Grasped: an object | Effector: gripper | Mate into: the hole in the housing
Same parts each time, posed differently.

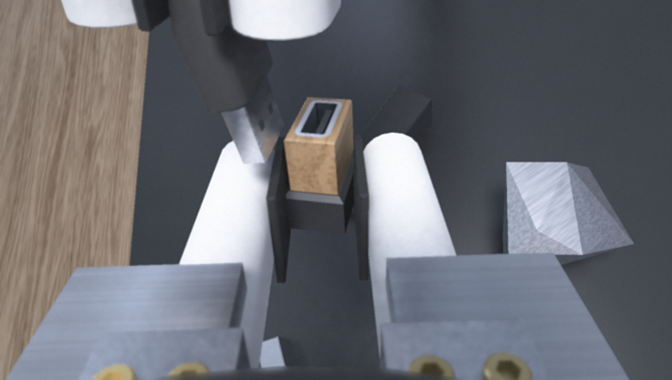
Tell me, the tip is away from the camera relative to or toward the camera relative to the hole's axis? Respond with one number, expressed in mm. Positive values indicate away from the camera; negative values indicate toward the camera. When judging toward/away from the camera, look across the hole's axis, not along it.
-12.4
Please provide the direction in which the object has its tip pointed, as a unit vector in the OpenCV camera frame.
[0.23, 0.76, 0.61]

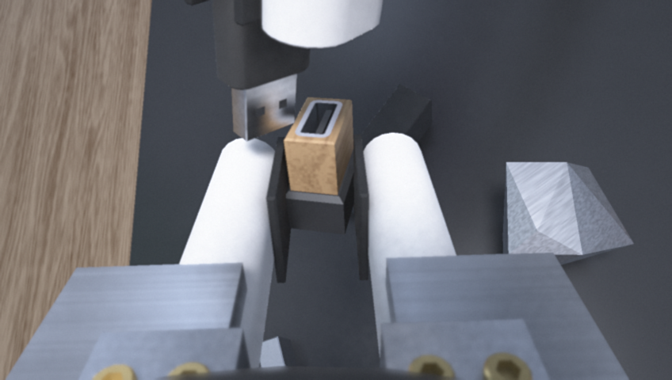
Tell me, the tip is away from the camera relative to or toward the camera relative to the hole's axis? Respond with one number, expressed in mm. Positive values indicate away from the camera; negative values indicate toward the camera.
-3.4
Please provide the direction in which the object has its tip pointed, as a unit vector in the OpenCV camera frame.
[-0.10, 0.76, 0.64]

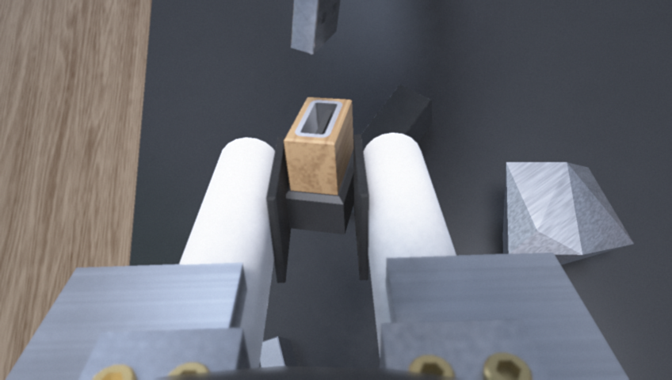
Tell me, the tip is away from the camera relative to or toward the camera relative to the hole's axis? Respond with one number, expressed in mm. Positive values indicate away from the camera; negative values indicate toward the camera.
0.1
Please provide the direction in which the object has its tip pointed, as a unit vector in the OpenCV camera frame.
[-0.12, 0.75, 0.66]

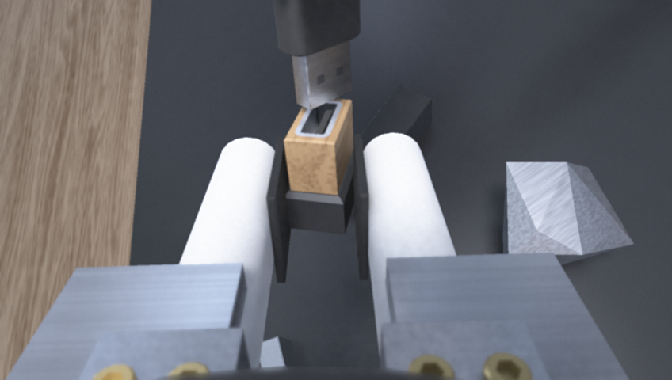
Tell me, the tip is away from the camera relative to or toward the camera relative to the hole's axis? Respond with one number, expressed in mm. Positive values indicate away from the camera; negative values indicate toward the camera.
4.3
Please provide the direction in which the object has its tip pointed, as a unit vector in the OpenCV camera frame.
[0.05, 0.80, 0.60]

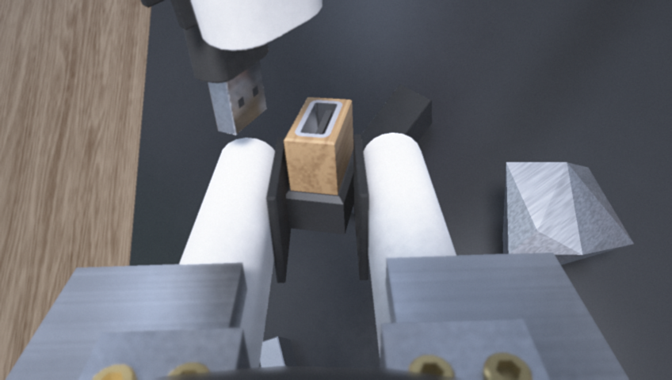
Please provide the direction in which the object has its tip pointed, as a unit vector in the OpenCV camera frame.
[0.04, 0.80, 0.60]

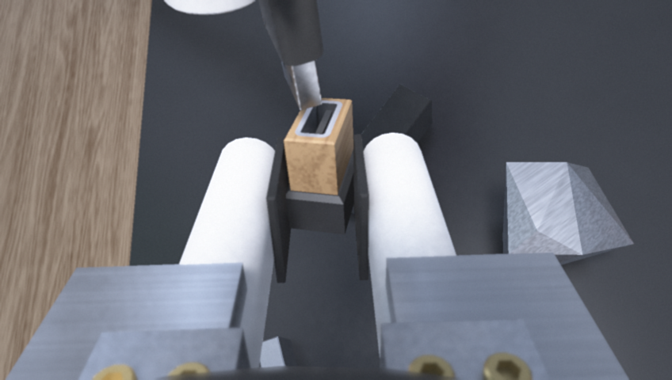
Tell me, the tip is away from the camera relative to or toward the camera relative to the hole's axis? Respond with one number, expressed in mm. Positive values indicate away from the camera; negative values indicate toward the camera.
0.8
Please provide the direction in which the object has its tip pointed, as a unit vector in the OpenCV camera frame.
[0.10, 0.63, 0.77]

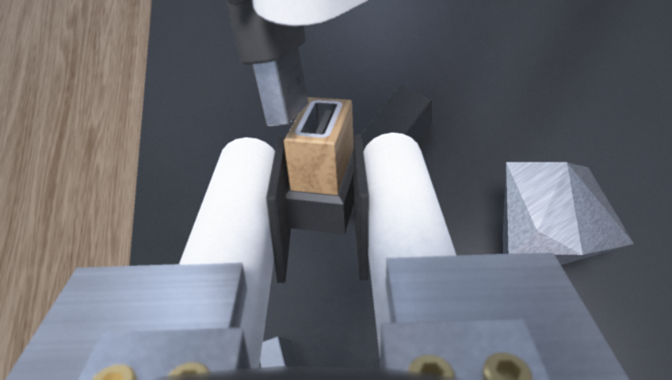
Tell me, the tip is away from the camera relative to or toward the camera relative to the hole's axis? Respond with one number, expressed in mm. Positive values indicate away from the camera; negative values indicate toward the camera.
-5.1
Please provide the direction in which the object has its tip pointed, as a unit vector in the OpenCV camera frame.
[0.16, 0.88, 0.45]

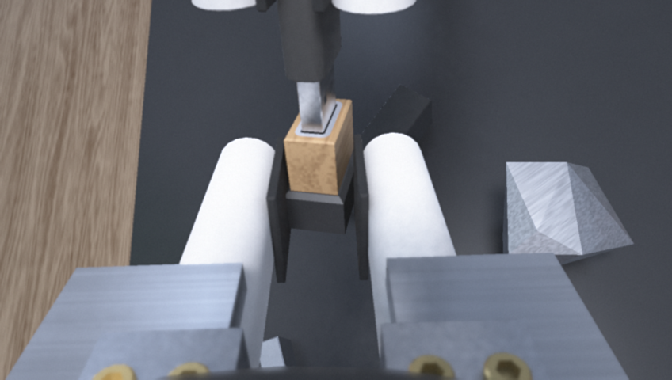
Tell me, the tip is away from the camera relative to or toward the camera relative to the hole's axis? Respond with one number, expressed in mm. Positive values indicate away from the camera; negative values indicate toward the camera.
0.0
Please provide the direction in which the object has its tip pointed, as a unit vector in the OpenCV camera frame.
[0.05, 0.78, 0.63]
